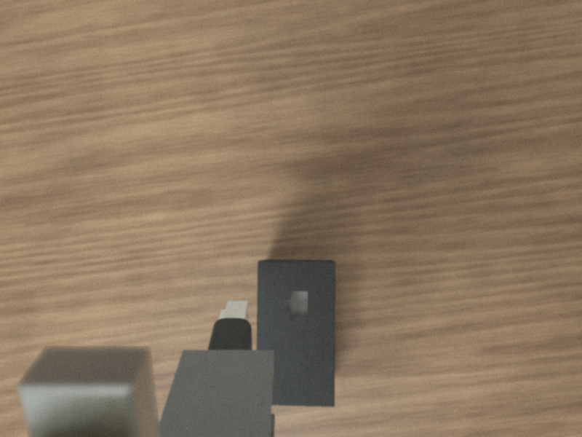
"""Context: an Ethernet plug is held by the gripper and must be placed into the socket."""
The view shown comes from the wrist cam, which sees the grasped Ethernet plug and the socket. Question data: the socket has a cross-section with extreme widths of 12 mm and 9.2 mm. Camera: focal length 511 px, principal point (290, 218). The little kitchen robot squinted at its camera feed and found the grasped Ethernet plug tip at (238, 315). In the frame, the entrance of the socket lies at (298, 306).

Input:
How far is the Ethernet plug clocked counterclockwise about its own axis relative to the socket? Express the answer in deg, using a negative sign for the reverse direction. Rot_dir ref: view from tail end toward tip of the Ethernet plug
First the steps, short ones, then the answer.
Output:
Across its tip, its midline runs from (225, 315) to (251, 315)
Matched to the socket, that would run from (225, 315) to (251, 315)
So it's rolled about 0°
Answer: 0
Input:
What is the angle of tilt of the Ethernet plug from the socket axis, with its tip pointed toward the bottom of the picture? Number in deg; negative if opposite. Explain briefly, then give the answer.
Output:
Tip at (238, 315)
10 mm back along its center line: (235, 332)
If it were straight, that would be at (233, 319)
The difference has a component of 13.4 px toward the bottom of the picture
At about 3.19 px/mm, that's 13.4 / 3.19 = 4.2 mm
Its tail end leans asin(4.2 / 10) = 25° that way, so its tip points toward the top of the picture
Answer: -25
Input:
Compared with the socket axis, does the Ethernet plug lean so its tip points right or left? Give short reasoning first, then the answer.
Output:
Tip at (238, 315)
10 mm back along its center line: (235, 332)
If it were straight, that would be at (233, 319)
The difference has a component of 1.4 px right
At about 3.13 px/mm, that's 1.4 / 3.13 = 0.4 mm
Its tail end leans asin(0.4 / 10) = 2° that way, so its tip points left
Answer: left
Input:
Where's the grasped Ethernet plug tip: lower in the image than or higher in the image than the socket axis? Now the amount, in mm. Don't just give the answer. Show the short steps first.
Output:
Tip at (238, 315), socket at (298, 306)
Gap along the axis ≈ 32.5 mm
Pushed straight in, it lands at (250, 305)
Its miss has a component of 1.0 px toward the top of the picture
Scale that way ≈ 2.53 px/mm
Offset = 1.0 / 2.53 = 0.4 mm
Answer: higher, 0.4 mm
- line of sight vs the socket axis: 6 deg
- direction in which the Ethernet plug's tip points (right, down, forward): [0.00, -0.36, 0.93]
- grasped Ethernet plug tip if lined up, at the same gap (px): (295, 317)
